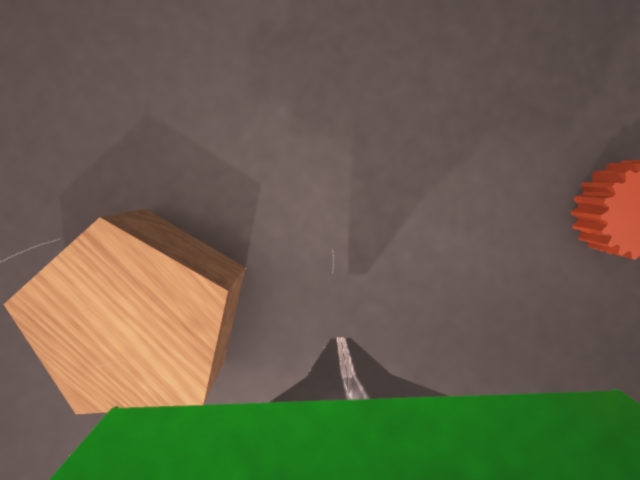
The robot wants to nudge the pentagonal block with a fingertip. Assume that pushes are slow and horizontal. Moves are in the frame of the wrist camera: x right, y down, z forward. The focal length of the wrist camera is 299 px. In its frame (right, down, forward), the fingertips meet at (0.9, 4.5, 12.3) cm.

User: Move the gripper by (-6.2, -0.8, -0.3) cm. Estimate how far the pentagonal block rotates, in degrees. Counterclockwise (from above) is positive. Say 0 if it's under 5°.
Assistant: 0
